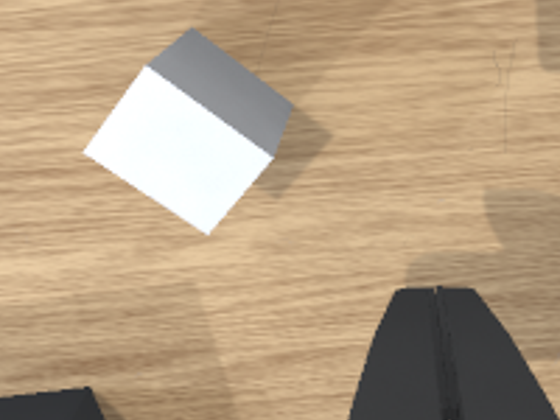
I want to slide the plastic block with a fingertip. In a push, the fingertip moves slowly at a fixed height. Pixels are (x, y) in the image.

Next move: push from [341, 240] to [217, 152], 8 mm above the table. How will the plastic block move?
It slides, and turns clockwise by about 35° (seen from above).
